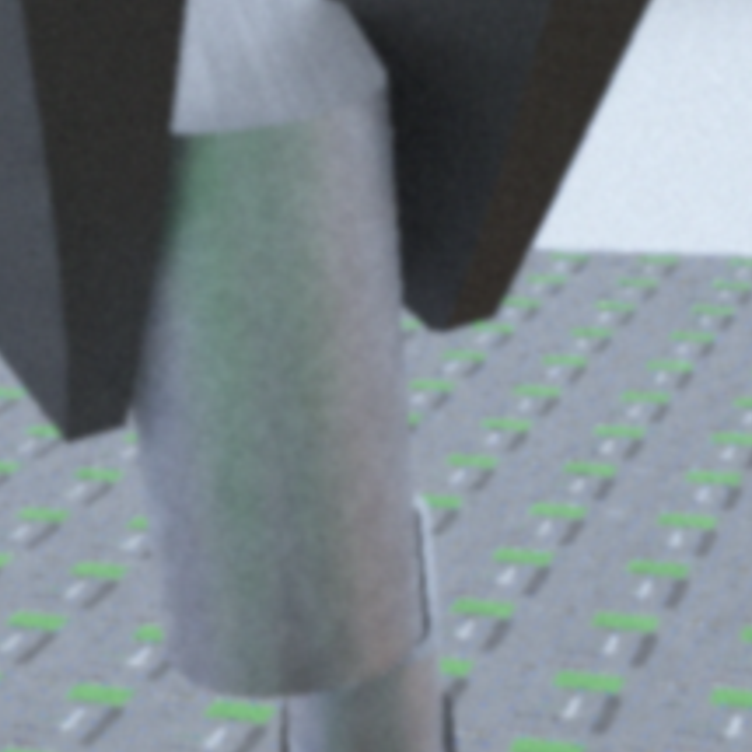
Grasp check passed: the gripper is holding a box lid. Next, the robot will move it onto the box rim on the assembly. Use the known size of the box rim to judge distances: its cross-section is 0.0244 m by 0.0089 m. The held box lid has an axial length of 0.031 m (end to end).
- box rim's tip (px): (359, 570)
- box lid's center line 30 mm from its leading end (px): (226, 72)
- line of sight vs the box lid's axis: 62.5 degrees
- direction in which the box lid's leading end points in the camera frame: [0.11, 0.88, 0.46]
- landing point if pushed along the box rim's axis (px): (278, 576)
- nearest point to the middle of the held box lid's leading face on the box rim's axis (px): (359, 563)
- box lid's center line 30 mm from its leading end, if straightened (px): (246, 69)
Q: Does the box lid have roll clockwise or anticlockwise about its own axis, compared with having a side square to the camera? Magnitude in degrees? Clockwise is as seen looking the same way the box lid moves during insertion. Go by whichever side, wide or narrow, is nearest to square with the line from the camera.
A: anticlockwise, 3.4 degrees
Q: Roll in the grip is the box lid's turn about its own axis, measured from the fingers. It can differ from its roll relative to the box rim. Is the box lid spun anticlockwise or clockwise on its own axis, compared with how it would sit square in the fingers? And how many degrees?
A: clockwise, 22.3 degrees
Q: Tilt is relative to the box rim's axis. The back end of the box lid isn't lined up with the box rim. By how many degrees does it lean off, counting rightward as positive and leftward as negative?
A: -2.0°
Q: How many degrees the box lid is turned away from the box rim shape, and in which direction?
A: 7.3° counterclockwise
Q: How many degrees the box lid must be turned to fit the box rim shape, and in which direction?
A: 7.3° clockwise
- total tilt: 2.1 degrees
